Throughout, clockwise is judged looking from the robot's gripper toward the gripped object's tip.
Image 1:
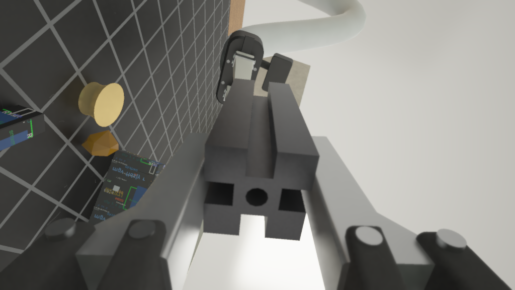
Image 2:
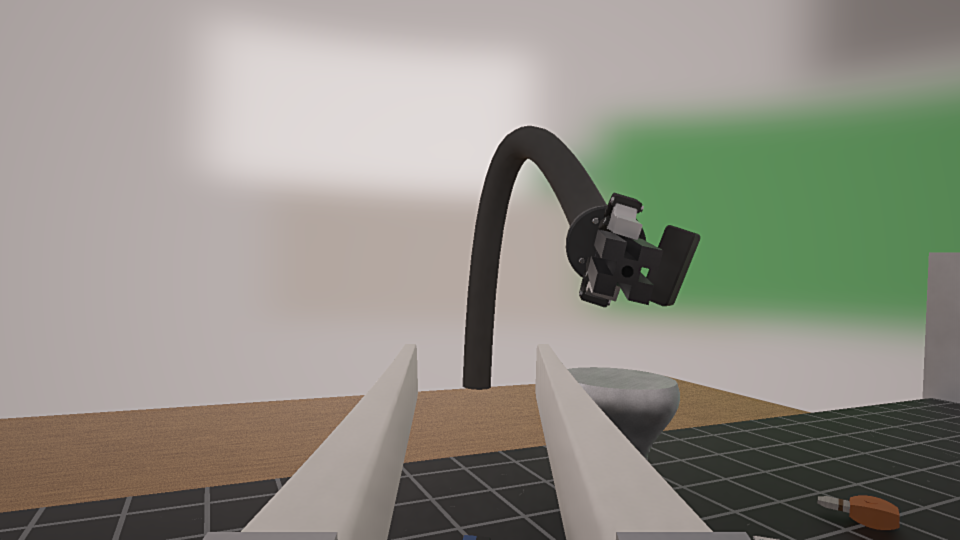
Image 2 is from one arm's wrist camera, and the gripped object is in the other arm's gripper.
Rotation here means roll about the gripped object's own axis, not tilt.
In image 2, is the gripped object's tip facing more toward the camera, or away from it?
Toward

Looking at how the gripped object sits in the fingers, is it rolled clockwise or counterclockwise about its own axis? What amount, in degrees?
Clockwise, 5°
